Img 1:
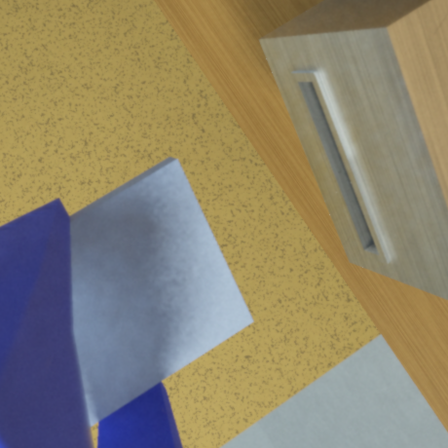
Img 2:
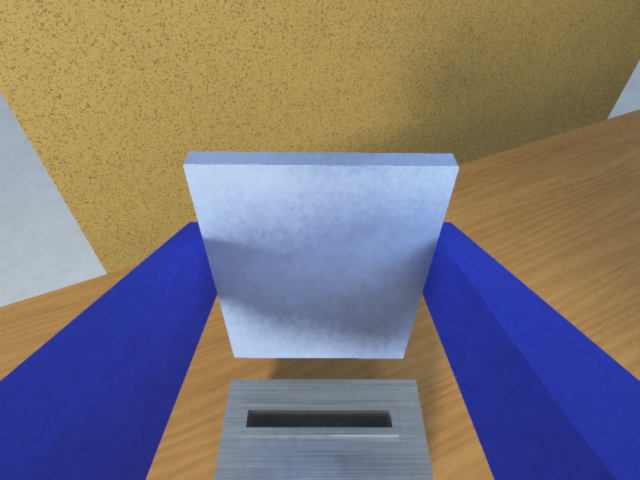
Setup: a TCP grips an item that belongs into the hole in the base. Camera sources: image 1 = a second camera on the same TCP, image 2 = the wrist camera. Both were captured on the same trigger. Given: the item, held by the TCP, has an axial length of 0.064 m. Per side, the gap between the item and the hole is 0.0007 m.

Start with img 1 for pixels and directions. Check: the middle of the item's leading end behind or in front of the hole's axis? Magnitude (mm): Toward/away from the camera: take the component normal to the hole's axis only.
Behind, 5.0 mm
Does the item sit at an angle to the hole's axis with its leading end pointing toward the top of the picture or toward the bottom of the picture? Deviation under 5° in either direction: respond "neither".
neither
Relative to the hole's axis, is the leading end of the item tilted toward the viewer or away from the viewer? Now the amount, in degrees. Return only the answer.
Toward, 1°
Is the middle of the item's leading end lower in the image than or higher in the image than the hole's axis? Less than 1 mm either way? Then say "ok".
Higher
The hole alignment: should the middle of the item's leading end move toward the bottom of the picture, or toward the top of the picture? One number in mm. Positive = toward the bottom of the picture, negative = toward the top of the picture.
2.4
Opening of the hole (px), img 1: (339, 171)
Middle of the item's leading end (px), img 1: (213, 241)
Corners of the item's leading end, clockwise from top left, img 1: (170, 156), (177, 158), (254, 321), (245, 315)
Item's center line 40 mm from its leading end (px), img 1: (75, 327)
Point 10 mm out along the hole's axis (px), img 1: (307, 192)
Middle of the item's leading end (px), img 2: (318, 351)
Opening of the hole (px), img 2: (319, 418)
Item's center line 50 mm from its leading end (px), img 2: (320, 219)
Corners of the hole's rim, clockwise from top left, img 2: (248, 409), (390, 409), (392, 427), (245, 427)
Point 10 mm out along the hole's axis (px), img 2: (319, 406)
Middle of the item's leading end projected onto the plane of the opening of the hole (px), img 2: (319, 402)
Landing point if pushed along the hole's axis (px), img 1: (326, 168)
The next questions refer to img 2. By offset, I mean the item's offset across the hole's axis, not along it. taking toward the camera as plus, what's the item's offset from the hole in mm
-5.6 mm
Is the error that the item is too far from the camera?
Yes
